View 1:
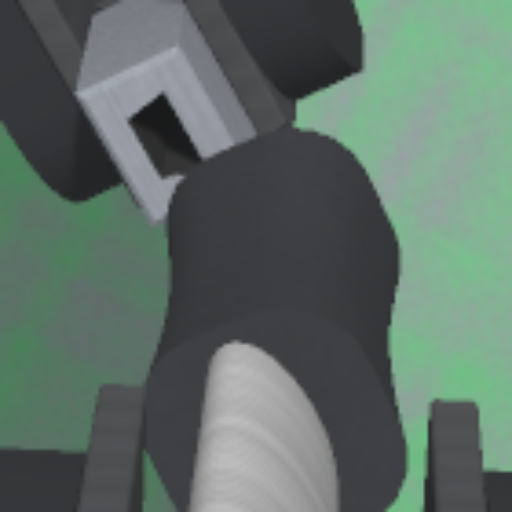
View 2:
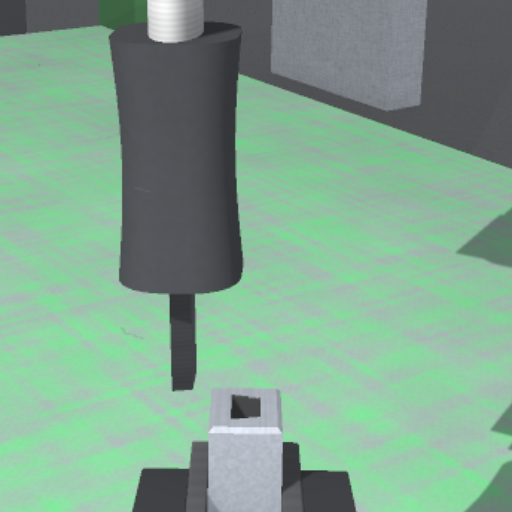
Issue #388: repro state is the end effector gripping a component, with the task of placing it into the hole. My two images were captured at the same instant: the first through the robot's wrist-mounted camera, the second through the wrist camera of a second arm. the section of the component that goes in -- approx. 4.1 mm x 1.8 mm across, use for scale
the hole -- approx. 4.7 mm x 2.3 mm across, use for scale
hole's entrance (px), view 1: [165, 140]
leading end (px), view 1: [288, 159]
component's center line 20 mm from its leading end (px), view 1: [279, 326]
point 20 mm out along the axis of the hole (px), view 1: [138, 319]
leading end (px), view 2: [184, 381]
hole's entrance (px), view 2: [245, 406]
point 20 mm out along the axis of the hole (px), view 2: [248, 179]
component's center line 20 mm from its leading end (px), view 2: [179, 162]
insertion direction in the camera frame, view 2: [-0.01, 0.96, 0.28]
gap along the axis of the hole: 0.6 mm
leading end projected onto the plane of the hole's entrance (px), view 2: [184, 388]
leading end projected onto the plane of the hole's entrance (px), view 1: [288, 154]
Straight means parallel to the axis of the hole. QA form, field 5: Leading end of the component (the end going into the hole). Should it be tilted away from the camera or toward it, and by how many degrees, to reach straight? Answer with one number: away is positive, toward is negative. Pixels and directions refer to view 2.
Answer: -2°
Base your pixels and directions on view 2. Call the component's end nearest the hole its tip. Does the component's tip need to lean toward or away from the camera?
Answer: It needs to lean toward the camera.
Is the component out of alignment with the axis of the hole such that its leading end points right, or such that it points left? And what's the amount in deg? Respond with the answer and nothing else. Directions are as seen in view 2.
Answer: 1 degree right
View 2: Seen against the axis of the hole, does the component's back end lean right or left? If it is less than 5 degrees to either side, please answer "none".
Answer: none
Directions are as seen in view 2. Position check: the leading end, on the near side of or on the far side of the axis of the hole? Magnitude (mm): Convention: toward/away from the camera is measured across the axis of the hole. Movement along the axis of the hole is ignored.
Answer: 3.8 mm to the far side
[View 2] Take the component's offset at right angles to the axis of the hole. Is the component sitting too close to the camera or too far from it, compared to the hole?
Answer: Too far
